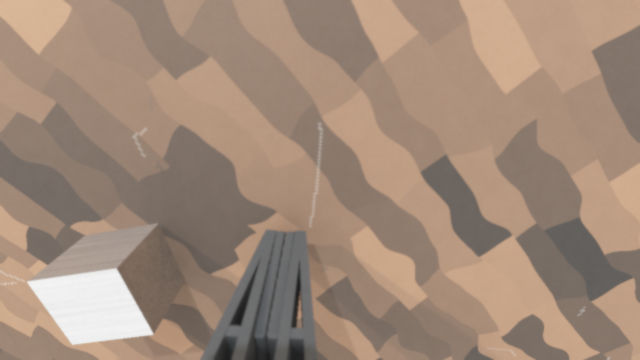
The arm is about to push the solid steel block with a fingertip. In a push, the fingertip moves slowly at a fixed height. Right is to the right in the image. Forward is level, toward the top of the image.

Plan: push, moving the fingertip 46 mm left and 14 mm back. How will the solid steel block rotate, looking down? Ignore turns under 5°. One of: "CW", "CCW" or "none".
CW
